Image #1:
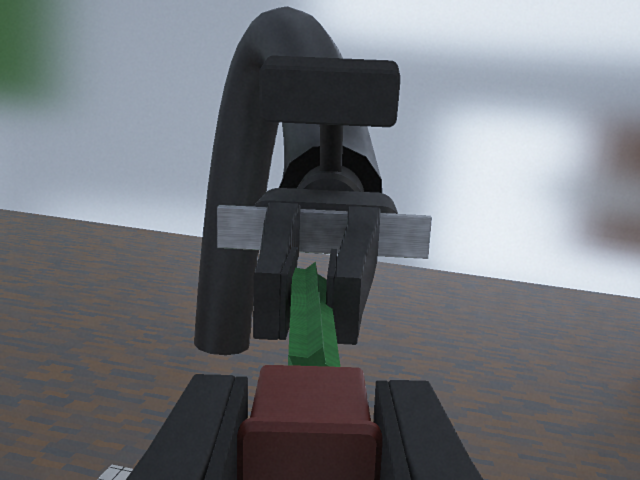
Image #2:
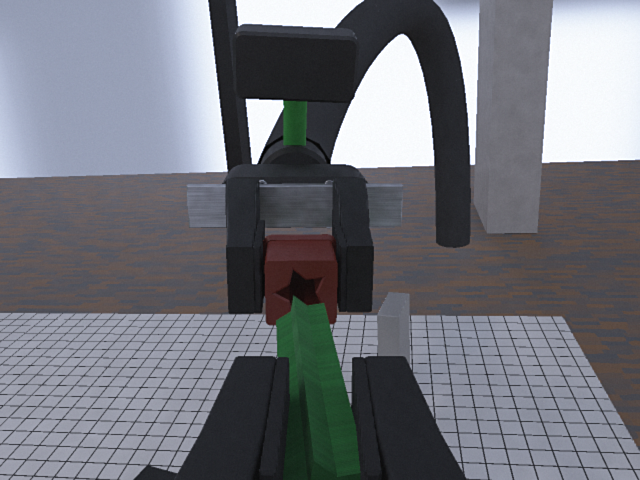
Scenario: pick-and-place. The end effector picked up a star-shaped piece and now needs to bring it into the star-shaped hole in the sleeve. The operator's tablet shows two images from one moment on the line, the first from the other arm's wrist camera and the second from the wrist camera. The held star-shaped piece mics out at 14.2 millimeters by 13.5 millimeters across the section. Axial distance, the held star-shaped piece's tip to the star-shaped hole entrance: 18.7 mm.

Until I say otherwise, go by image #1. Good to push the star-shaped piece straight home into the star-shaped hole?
Yes. It's lined up and straight, so slide it straight in.
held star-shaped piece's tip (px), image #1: (311, 372)
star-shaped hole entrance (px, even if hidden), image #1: (310, 410)
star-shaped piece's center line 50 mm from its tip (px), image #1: (309, 300)
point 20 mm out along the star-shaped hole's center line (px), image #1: (312, 368)
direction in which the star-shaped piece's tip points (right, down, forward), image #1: [0.04, 0.25, -0.97]
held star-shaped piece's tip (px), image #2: (302, 318)
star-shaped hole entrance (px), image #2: (301, 293)
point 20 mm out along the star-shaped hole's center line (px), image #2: (302, 319)
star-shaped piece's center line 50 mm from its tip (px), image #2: (318, 420)
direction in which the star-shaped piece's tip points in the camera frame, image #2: [-0.09, -0.26, 0.96]
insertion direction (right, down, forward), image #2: [-0.06, -0.27, 0.96]
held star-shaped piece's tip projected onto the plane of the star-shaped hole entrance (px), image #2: (301, 294)
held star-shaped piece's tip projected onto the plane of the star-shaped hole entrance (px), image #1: (310, 412)
